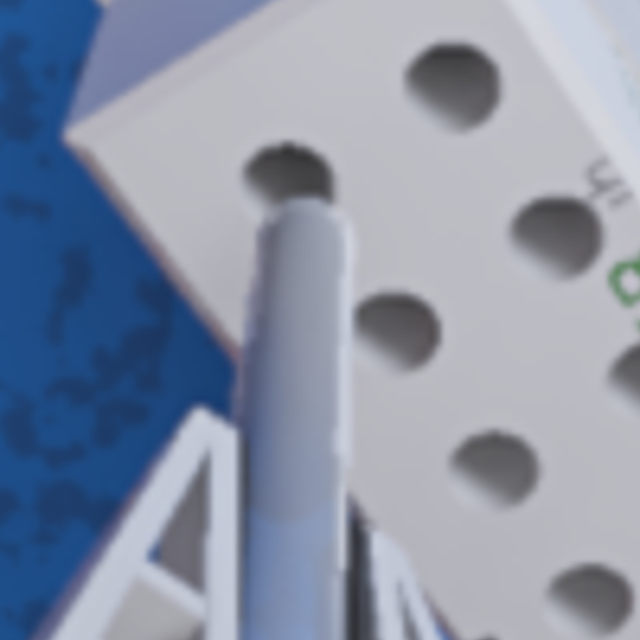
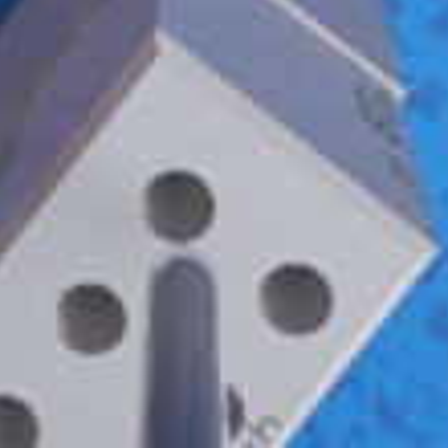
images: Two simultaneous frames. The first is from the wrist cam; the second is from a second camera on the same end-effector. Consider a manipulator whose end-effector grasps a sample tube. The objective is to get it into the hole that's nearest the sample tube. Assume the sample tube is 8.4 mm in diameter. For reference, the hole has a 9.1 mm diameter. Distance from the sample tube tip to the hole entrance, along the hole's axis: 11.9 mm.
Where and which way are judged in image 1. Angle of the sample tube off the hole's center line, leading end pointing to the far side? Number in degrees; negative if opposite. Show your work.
If it were straight, the sample tube would be seen about 25° from end-on
It's seen about 24° from end-on
Its back end leans 25 - 24 = 1° to the near side, so its leading end points to the far side
So: 1
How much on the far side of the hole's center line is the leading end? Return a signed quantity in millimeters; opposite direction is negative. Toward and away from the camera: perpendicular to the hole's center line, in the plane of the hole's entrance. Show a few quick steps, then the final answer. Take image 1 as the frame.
Image 1: leading end at [305, 238], hole at [287, 187]
Image 2: leading end at [184, 280], hole at [178, 206]
Let g be the gap along the axis, d the offset away from image 1's camera, and s the offset to the right in image 1
s ≈ 1.9 mm
In image 1 it looks 4.2 mm out along the axis: 0.4 g + 0.92 d - 0.01 s = 4.2
In image 2 it looks 1.1 mm across the axis (right is positive): -0.95 d + 0.32 s = 1.1
Solving: g = 11.7 mm, d = -0.5 mm
So: -0.5
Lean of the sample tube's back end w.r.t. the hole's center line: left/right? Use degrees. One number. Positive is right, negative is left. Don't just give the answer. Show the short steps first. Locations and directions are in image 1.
Leading end at [305, 238]
50 mm back along its center line: [278, 553]
If it were straight, that would be at [287, 566]
The difference has a component of 9.5 px left
At about 15.65 px/mm, that's 9.5 / 15.65 = 0.6 mm
Its back end leans asin(0.6 / 50) = 1° that way, so its leading end points right
So: -1
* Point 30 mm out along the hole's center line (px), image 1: [275, 340]
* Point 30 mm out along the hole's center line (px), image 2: [169, 374]
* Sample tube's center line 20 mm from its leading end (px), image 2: [182, 401]
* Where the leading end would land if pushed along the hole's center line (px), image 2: [187, 220]
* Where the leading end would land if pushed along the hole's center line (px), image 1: [308, 183]
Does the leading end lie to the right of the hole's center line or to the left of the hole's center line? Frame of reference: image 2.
Right
